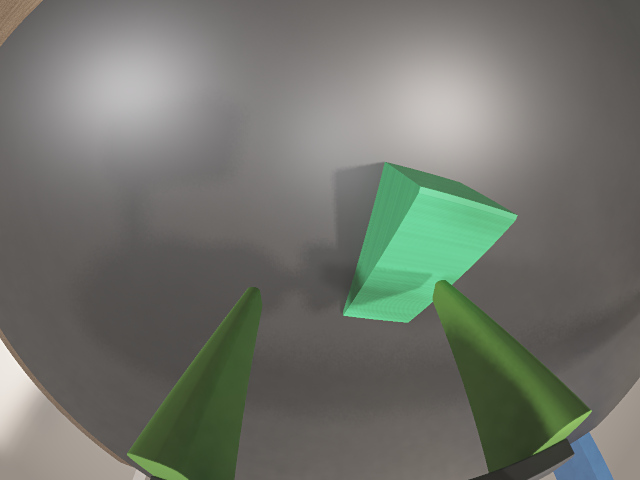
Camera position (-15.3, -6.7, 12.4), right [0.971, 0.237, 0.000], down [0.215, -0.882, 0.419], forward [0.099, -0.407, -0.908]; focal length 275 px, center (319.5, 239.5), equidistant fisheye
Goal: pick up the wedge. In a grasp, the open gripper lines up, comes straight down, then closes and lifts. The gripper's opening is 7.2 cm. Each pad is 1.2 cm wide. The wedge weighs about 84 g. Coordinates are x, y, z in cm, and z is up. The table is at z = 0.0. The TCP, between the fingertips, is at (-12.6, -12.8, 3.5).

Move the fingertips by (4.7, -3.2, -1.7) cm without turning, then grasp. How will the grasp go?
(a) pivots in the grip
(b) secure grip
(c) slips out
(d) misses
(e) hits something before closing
d
